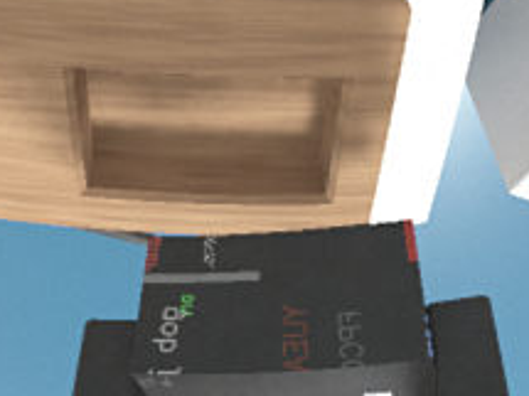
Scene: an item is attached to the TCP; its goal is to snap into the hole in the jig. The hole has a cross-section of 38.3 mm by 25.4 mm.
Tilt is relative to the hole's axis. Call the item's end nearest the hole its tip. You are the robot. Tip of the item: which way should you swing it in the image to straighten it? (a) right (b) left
b
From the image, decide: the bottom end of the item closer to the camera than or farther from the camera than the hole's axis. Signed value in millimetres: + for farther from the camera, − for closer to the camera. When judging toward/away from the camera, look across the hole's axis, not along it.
9.4
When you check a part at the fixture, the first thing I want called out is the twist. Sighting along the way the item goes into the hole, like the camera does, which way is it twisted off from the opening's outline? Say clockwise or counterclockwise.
counterclockwise
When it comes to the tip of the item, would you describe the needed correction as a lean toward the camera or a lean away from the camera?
Away
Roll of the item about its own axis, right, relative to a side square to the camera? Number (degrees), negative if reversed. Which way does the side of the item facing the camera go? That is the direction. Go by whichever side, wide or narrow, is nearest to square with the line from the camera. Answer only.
-8
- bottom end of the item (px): [290, 271]
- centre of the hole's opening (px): [206, 144]
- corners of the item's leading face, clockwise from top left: [148, 236], [412, 217], [417, 294], [187, 310]
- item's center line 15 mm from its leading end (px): [291, 365]
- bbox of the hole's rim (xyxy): [70, 73, 344, 200]
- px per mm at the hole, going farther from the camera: 4.7
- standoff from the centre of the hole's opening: 17.3 mm
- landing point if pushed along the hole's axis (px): [282, 184]
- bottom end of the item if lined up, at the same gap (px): [204, 234]
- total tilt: 6°
